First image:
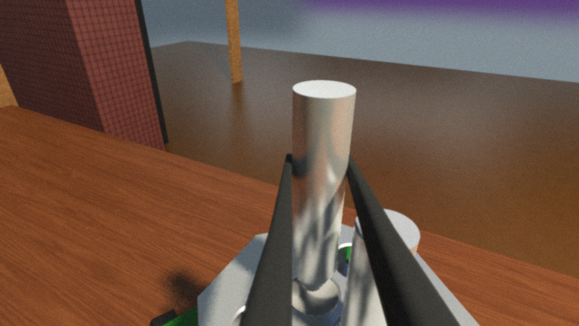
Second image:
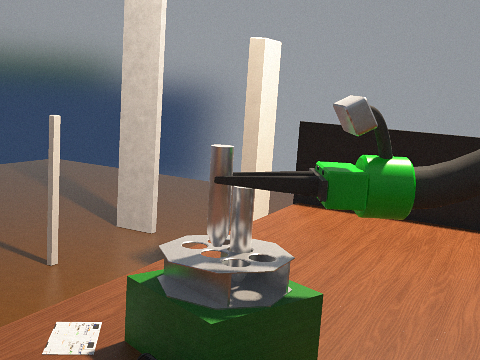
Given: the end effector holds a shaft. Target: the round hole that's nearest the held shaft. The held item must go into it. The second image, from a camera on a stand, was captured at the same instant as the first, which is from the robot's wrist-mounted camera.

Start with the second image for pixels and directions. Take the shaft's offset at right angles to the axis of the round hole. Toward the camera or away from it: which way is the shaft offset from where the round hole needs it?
Toward
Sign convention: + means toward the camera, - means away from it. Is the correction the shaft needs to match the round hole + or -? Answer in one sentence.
The correction is -.
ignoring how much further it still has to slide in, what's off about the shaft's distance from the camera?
it's too close
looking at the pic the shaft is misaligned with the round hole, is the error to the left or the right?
to the right
